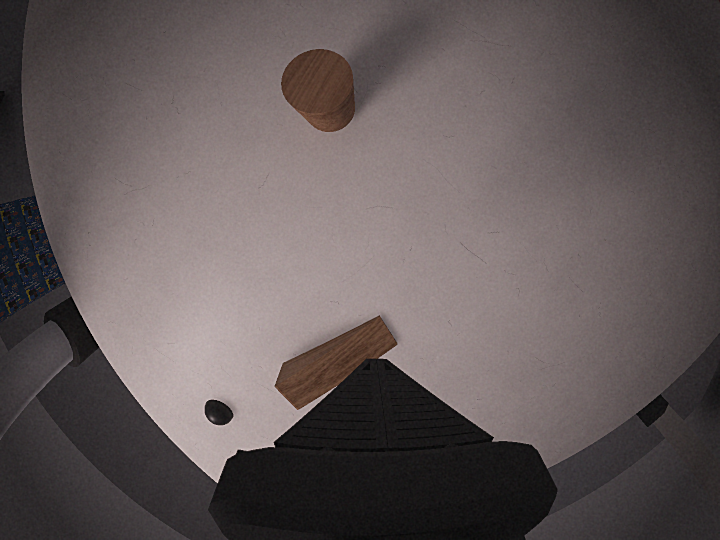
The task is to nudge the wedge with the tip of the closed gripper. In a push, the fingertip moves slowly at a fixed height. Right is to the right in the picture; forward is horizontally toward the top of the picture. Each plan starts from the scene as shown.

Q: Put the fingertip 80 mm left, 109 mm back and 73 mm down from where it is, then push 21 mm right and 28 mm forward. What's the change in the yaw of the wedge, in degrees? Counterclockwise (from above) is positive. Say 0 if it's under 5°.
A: 0

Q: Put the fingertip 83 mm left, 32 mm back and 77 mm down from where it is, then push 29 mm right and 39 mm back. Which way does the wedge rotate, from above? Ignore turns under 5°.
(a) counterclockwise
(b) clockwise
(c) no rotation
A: a

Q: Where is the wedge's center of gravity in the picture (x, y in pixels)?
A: (323, 368)
